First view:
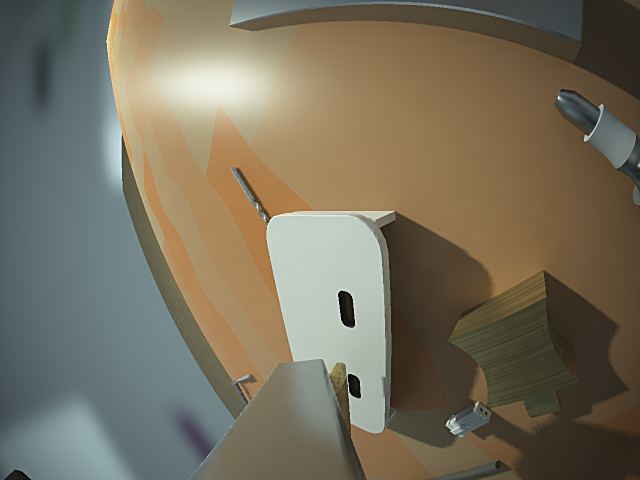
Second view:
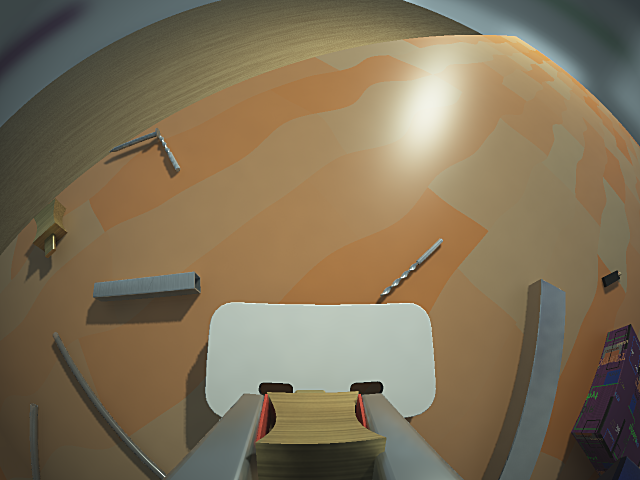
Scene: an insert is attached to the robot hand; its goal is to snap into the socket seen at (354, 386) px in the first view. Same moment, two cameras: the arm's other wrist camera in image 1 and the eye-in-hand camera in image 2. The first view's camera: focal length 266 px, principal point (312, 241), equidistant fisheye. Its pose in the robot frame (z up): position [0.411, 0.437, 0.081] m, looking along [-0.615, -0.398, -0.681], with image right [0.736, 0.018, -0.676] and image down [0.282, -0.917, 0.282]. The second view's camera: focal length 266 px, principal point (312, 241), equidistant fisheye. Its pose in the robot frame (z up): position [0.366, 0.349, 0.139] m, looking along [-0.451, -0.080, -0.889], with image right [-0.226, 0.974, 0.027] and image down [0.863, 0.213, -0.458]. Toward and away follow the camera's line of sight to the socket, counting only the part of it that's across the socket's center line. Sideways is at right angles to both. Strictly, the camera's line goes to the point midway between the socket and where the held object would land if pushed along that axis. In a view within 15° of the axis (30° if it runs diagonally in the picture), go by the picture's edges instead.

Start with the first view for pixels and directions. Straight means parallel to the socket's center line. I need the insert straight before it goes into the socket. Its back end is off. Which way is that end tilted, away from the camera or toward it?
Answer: Toward the camera.
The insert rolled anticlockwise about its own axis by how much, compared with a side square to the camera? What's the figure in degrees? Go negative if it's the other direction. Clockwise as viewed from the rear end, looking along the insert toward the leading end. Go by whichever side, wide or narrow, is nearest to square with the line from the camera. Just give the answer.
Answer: 22.8
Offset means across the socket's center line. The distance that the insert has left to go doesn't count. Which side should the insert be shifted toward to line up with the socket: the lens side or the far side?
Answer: the far side
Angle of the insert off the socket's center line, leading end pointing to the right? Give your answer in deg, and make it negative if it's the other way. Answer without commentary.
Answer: -15.0
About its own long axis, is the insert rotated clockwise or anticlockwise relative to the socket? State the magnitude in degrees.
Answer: 0.0 degrees
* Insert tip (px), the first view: (341, 374)
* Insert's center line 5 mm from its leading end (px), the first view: (337, 382)
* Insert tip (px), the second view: (309, 394)
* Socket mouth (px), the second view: (275, 389)
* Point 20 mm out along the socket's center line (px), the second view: (270, 394)
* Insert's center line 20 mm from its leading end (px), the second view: (313, 417)
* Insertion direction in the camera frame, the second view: [-0.03, 0.46, 0.89]
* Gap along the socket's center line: 8 mm
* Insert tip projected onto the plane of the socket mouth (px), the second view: (309, 392)
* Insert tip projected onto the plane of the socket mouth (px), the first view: (353, 363)
